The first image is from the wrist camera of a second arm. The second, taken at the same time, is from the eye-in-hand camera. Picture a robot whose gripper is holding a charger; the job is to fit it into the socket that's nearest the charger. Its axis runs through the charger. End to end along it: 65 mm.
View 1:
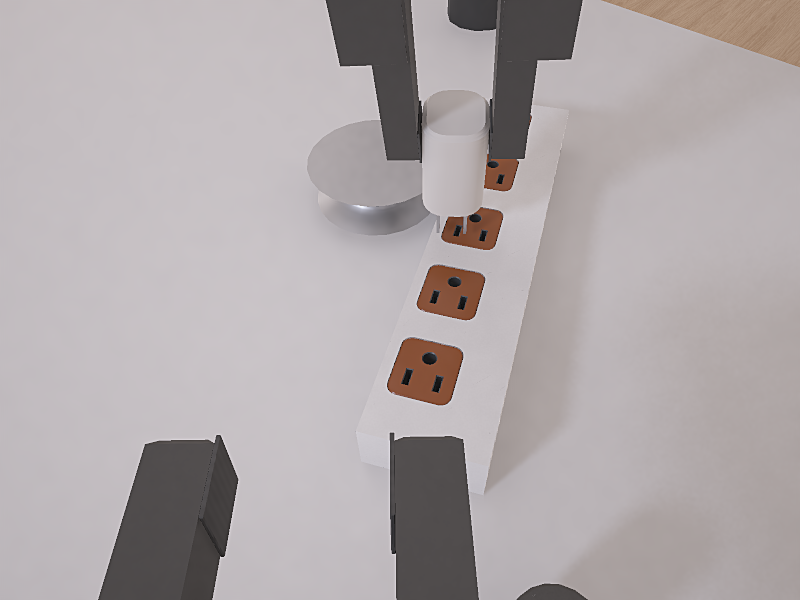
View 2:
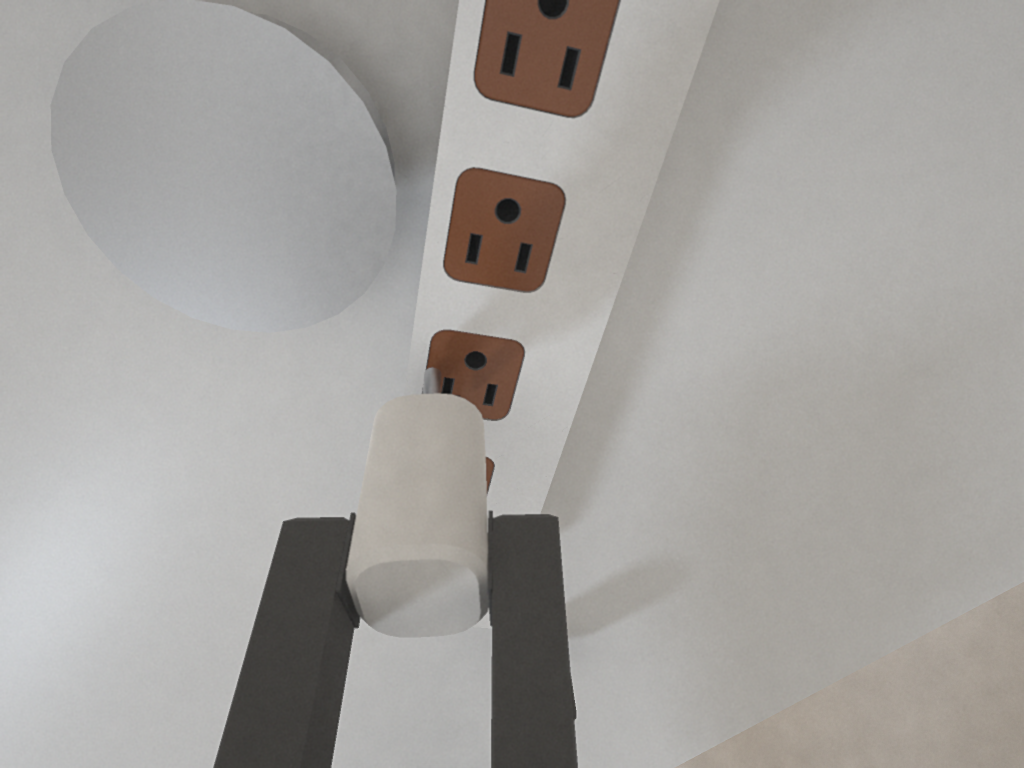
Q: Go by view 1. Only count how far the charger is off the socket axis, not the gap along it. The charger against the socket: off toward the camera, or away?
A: toward the camera
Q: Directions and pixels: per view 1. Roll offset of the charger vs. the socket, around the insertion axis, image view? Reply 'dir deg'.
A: ccw 13
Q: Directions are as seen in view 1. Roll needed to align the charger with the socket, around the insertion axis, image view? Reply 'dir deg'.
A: cw 13
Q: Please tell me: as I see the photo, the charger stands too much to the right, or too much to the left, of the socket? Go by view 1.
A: Too much to the left
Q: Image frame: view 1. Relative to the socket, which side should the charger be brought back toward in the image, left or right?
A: Right
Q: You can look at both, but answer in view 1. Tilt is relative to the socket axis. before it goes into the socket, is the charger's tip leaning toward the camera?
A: no
